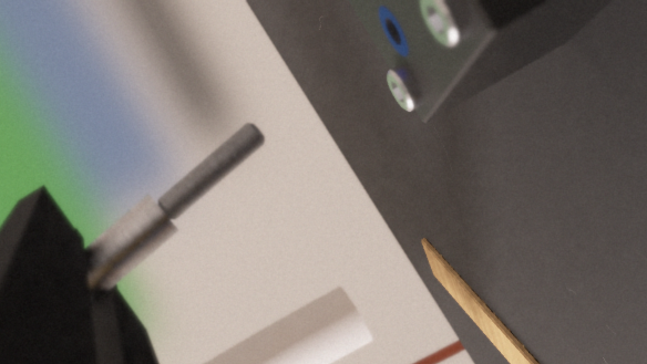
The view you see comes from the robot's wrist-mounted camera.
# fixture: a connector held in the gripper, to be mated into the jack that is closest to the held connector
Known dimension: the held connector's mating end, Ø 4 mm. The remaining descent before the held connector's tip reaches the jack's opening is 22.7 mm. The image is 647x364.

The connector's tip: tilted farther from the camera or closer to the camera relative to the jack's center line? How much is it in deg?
farther, 5°
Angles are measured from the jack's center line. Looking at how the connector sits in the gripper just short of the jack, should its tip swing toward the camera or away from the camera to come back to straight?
Its tip should swing 5° toward the camera.
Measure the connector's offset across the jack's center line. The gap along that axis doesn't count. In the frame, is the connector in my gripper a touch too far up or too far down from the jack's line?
down
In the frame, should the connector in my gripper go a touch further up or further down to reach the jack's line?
up
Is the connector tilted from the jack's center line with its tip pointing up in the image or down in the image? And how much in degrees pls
up, 10°
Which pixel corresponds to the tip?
(258, 130)
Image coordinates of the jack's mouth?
(393, 31)
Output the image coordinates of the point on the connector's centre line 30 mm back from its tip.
(102, 264)
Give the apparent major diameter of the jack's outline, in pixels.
30 px
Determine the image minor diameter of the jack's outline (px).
9 px
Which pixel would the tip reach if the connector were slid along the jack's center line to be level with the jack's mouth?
(402, 45)
